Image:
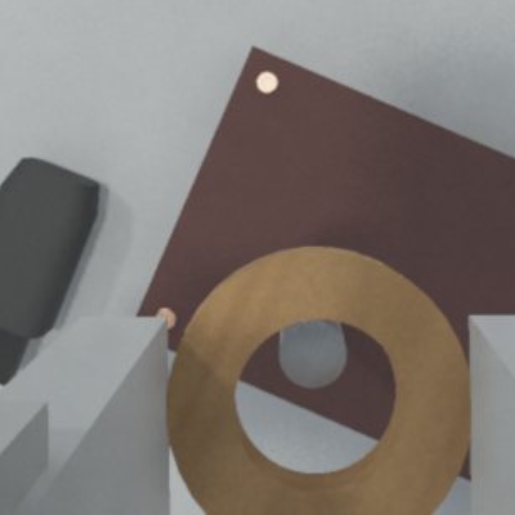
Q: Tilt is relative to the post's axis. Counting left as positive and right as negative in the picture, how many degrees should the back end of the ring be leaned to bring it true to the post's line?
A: 3°
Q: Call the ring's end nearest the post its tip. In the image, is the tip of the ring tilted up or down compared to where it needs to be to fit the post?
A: down
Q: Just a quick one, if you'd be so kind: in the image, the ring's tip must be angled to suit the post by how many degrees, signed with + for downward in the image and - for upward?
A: -3°
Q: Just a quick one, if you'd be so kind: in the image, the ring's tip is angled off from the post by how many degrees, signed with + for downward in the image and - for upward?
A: +3°
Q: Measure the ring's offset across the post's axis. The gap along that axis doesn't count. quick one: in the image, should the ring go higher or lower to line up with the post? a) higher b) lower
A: a
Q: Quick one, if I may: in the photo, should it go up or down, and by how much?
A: Up, 1.0 mm
